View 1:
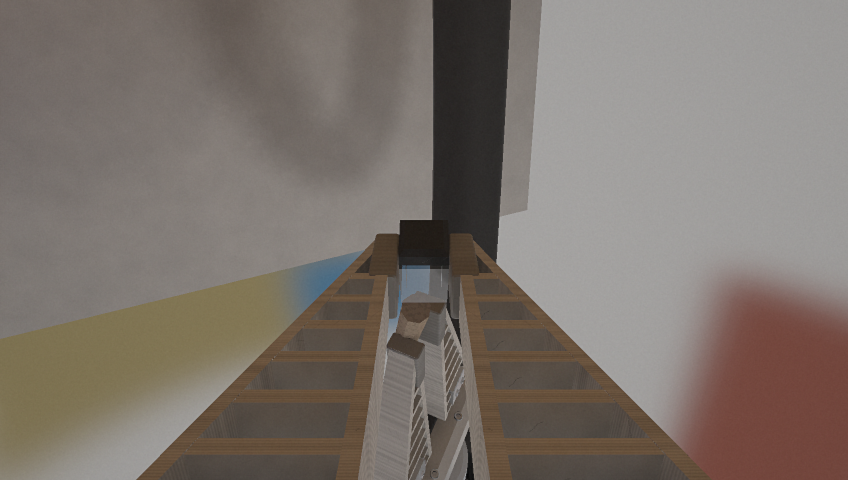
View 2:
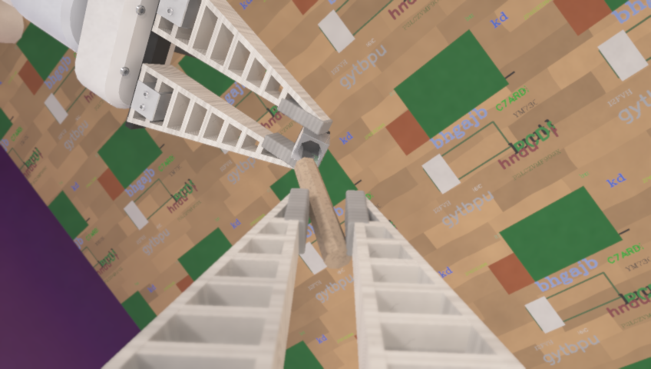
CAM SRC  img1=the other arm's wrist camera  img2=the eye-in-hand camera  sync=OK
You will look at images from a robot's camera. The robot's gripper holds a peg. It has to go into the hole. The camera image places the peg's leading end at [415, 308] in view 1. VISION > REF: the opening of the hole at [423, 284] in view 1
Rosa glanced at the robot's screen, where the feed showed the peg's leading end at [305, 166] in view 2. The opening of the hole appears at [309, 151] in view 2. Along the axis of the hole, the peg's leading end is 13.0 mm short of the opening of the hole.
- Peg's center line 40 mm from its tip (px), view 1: [407, 331]
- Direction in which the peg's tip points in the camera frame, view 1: [0.10, -0.36, -0.93]
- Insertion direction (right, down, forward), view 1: [0.00, -0.66, -0.75]
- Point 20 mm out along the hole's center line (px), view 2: [307, 167]
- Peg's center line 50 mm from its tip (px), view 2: [334, 246]
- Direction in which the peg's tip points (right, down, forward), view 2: [-0.24, -0.61, 0.76]
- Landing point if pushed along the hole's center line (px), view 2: [307, 156]
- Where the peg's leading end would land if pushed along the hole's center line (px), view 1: [415, 285]
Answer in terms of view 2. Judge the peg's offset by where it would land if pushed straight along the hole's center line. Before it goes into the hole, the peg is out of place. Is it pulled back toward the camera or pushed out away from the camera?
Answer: Pushed out
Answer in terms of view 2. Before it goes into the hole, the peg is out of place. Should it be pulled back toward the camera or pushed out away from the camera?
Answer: Pulled back
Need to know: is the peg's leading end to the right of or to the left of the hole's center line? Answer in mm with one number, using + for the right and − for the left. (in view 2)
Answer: -1
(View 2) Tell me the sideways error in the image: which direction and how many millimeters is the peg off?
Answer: Left, 1 mm
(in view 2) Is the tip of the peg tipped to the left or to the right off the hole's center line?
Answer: Left
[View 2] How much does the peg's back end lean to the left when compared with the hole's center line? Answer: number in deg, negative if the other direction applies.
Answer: -18
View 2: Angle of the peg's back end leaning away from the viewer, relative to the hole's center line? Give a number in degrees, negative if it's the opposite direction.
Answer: 11
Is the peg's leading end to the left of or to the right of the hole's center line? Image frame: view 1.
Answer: Left
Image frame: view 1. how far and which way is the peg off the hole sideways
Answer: 3 mm left
